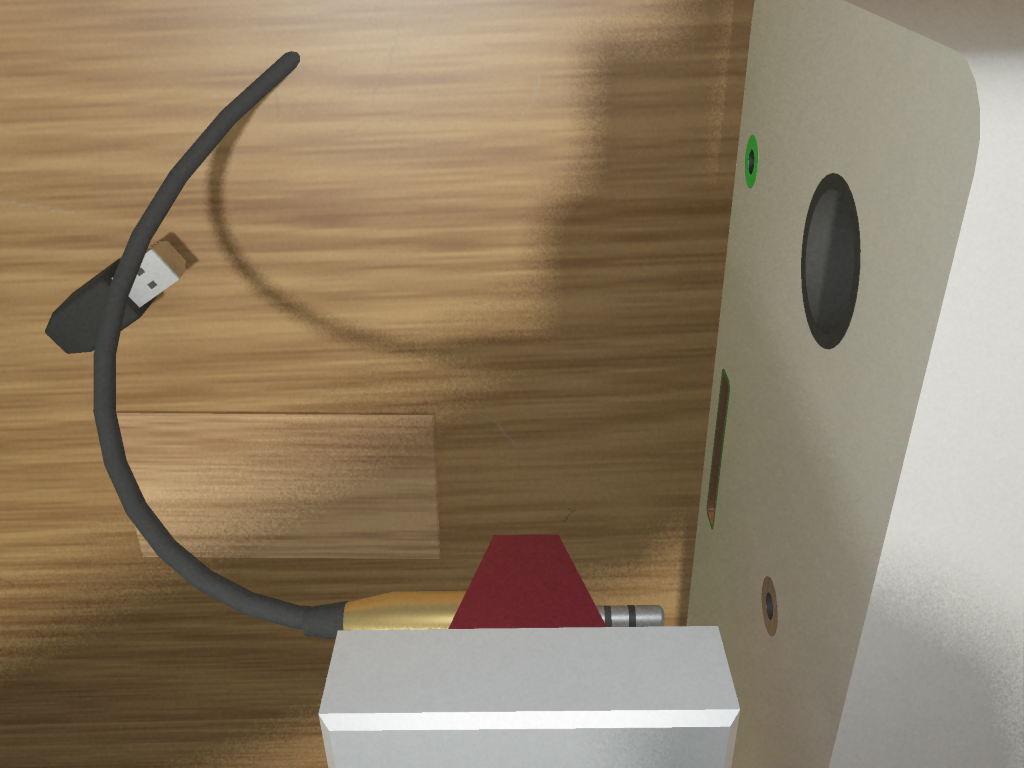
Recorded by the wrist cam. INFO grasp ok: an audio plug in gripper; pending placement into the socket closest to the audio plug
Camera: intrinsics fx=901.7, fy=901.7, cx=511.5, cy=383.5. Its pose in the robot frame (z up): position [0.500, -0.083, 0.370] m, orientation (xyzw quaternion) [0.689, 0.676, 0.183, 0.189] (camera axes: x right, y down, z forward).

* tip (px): [663, 617]
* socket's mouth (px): [769, 606]
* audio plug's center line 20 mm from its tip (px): [526, 618]
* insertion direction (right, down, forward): [1.00, -0.02, -0.01]
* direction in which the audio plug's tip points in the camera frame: [1.00, -0.02, -0.01]
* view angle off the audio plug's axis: 82°
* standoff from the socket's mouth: 15.6 mm
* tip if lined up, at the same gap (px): [662, 607]
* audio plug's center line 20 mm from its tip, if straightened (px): [526, 618]
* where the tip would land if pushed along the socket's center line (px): [770, 615]
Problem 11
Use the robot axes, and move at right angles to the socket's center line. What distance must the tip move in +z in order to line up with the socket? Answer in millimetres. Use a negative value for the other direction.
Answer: -1.1
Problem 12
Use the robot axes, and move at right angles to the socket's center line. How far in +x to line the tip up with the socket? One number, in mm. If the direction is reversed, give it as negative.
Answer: -0.9
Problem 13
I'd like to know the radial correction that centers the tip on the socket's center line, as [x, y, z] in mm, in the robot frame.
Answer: [-0.9, 0.0, -1.1]
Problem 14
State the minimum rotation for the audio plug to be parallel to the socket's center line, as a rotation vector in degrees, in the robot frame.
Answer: [0, 0, 0]
